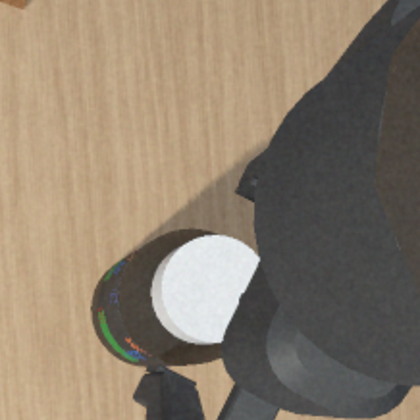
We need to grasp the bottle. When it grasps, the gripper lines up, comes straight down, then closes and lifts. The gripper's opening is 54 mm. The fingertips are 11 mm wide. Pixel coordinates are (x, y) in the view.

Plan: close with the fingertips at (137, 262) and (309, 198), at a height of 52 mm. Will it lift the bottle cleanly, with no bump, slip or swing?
No.
